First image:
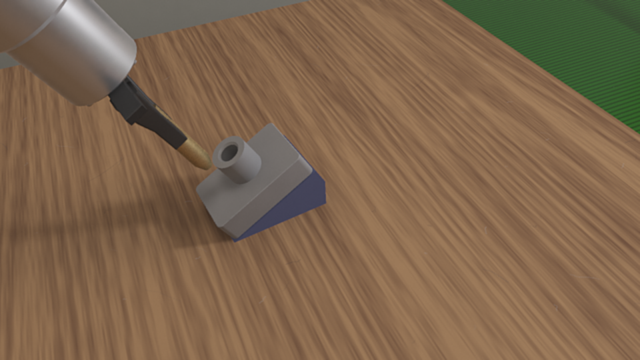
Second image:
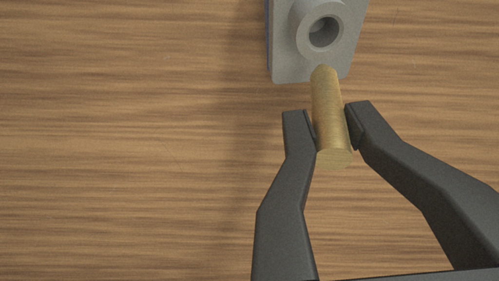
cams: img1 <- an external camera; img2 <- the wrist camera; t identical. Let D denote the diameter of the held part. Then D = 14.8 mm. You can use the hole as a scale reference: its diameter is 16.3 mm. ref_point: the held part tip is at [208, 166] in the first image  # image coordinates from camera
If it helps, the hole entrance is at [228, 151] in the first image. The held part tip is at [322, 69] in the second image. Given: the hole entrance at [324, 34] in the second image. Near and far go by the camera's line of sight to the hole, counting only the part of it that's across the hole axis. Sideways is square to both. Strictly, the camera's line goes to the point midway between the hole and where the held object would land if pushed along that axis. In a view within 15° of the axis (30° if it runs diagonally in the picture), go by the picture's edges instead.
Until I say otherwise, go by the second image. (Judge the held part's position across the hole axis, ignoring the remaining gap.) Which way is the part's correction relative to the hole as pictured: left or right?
Right
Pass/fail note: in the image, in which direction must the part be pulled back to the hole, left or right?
Right
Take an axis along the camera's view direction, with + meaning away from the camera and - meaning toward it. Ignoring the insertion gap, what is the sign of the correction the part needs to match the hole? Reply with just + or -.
-
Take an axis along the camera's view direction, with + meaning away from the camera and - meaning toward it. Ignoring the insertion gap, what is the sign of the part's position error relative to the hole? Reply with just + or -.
+
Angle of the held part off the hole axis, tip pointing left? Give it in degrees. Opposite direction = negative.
-10.3
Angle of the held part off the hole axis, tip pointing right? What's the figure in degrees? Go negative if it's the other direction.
10.3
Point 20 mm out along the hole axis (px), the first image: [213, 138]
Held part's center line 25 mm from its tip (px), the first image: [187, 146]
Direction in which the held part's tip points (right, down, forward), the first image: [0.55, 0.59, 0.60]
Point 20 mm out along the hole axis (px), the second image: [337, 51]
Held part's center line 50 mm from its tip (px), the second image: [329, 130]
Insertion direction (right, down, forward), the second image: [-0.05, -0.72, 0.69]
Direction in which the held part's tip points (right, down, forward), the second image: [0.16, -0.74, 0.66]
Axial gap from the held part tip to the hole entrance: 3.1 mm
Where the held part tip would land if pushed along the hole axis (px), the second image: [320, 66]
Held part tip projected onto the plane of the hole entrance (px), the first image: [210, 168]
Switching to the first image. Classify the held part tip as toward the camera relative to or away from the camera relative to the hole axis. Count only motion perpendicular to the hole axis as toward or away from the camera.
Away
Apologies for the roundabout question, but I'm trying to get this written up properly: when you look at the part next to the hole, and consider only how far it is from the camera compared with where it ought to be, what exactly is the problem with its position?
It's too far from the camera
